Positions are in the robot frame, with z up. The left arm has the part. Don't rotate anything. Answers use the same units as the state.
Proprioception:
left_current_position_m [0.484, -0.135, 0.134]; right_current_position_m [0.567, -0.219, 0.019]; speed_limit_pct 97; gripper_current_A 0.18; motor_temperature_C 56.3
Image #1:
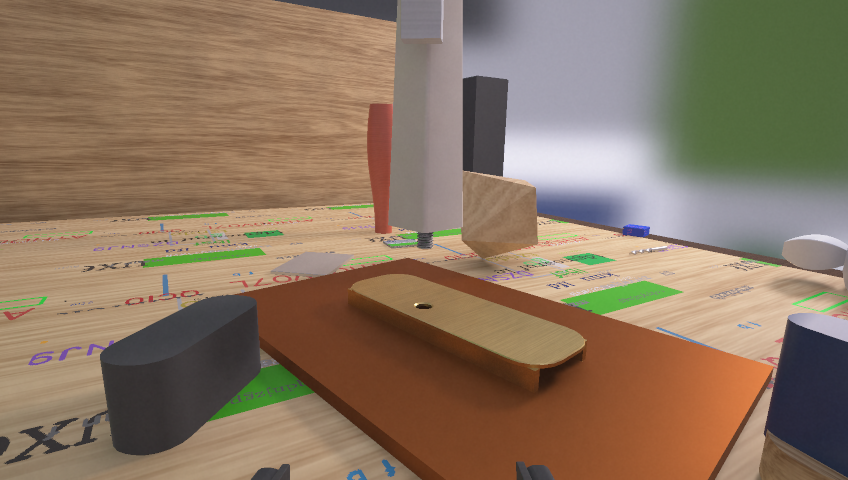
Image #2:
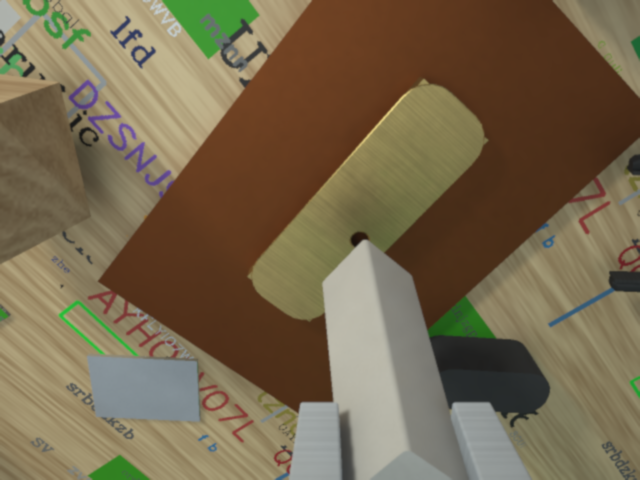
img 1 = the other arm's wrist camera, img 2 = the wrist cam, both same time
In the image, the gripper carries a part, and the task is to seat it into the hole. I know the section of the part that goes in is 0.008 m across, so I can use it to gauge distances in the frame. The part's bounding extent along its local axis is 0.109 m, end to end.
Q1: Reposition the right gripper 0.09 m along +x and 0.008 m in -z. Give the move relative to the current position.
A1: [0.090, 0.000, -0.008]
